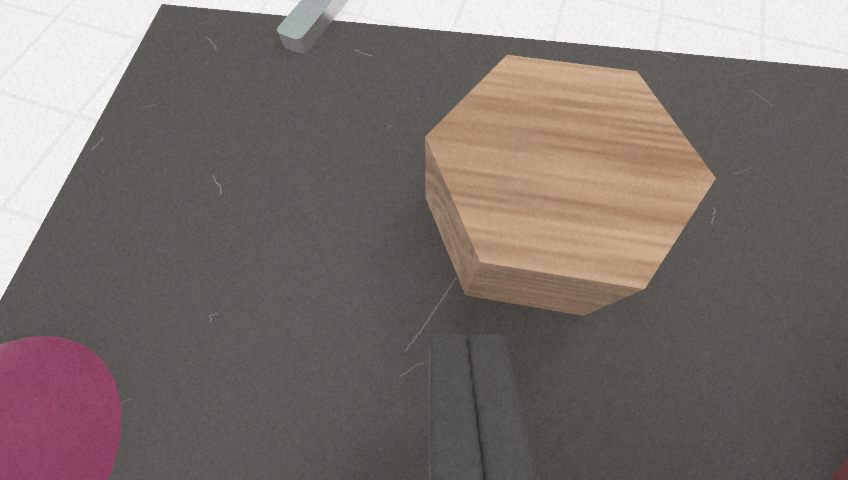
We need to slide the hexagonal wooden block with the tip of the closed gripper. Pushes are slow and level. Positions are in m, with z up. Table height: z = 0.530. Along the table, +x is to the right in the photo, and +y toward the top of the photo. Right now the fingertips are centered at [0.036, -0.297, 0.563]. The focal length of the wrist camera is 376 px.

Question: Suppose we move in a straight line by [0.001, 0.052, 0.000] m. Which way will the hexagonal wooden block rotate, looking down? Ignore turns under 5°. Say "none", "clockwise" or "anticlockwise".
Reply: clockwise

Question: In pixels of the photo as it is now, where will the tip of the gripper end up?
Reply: [461, 174]

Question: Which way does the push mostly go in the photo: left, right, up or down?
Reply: up

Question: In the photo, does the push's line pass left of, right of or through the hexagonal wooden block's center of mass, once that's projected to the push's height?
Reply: Left of it
